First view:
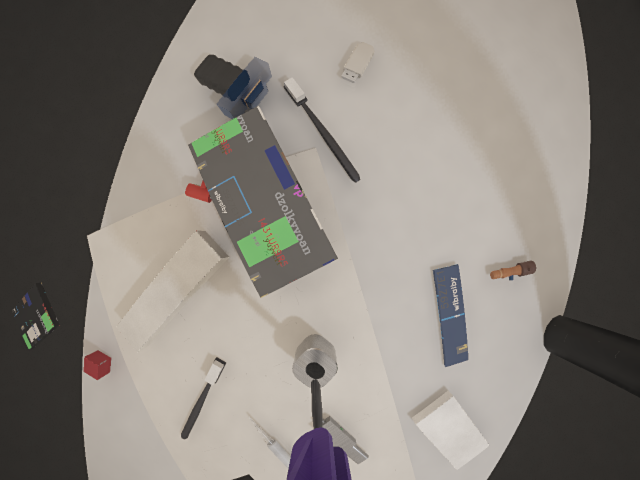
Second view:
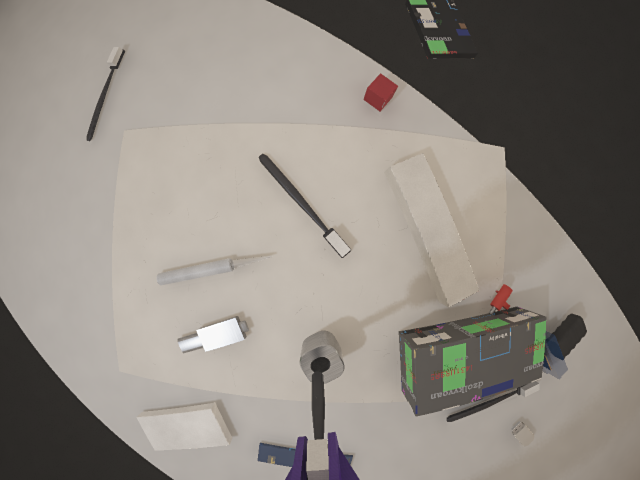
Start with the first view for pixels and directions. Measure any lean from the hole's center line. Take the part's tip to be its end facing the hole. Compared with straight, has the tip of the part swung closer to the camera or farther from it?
farther
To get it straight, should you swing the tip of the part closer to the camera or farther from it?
closer
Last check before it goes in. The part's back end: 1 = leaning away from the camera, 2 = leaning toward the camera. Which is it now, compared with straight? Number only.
2
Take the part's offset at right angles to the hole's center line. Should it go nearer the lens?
Yes
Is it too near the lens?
No
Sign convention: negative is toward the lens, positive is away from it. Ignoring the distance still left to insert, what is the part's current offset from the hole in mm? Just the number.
2
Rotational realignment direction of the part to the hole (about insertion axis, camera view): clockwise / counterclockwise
counterclockwise
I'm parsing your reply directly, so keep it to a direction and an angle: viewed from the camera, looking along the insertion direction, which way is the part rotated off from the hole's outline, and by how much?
clockwise 23°
